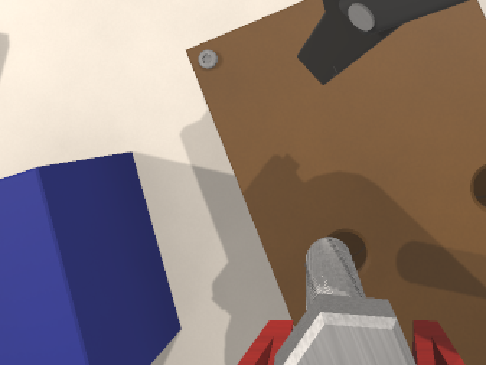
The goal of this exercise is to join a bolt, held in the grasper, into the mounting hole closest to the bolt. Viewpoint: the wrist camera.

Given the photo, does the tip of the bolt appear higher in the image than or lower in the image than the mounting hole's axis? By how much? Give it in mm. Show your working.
Leading end at (328, 260), mounting hole at (345, 255)
Gap along the axis ≈ 20.2 mm
Pushed straight in, it lands at (333, 242)
Its miss has a component of 12.3 px up in the image
Scale that way ≈ 3.56 px/mm
Offset = 12.3 / 3.56 = 3.5 mm
=> 3.5 mm higher
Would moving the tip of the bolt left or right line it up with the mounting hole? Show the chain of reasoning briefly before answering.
Leading end at (328, 260), mounting hole at (345, 255)
Gap along the axis ≈ 20.2 mm
Pushed straight in, it lands at (333, 242)
Its miss has a component of 12.6 px left
Scale that way ≈ 3.44 px/mm
Offset = 12.6 / 3.44 = 3.7 mm
=> right
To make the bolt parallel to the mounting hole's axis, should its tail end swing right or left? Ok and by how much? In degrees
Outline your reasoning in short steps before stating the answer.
Leading end at (328, 260)
50 mm back along its center line: (340, 329)
If it were straight, that would be at (307, 330)
The difference has a component of 32.5 px right
At about 5.74 px/mm, that's 32.5 / 5.74 = 5.7 mm
Its tail end leans asin(5.7 / 50) = 7° that way, so its leading end points left
=> 7° left
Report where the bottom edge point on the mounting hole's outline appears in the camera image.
(345, 278)
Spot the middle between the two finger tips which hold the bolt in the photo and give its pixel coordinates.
(353, 347)
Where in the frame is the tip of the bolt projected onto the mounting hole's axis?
(342, 273)
